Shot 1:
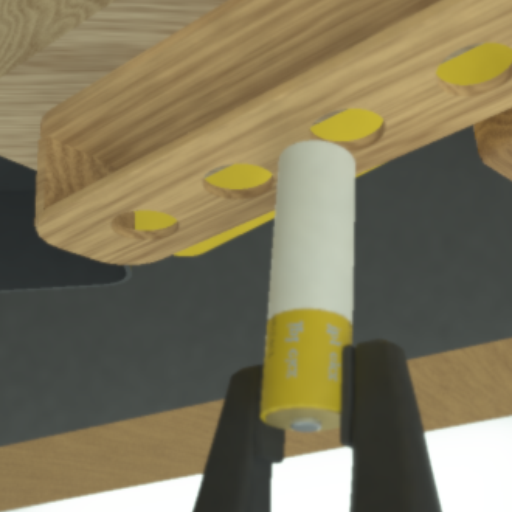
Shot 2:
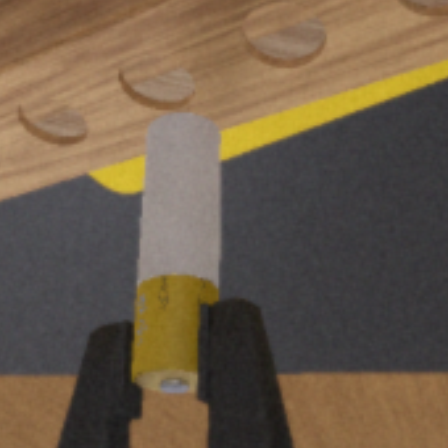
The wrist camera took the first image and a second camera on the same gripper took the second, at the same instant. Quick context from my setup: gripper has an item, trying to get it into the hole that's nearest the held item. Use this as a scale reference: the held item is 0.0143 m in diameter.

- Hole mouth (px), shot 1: (347, 131)
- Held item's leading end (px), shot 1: (317, 162)
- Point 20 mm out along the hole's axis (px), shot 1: (359, 221)
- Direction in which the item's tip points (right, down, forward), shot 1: [-0.01, -0.90, 0.43]
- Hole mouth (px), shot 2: (157, 83)
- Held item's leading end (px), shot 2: (184, 133)
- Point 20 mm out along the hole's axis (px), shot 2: (137, 163)
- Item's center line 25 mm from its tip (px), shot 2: (179, 247)
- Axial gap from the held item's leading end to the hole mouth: 8.5 mm
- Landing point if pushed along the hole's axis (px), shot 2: (191, 100)
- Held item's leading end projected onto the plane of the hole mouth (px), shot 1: (312, 123)
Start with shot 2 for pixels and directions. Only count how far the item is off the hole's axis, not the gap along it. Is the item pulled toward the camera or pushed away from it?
pushed
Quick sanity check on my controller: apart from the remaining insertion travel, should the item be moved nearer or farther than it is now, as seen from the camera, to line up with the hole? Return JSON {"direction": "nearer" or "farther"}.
{"direction": "nearer"}
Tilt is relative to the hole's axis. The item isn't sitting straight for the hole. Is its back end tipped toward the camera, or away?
Away
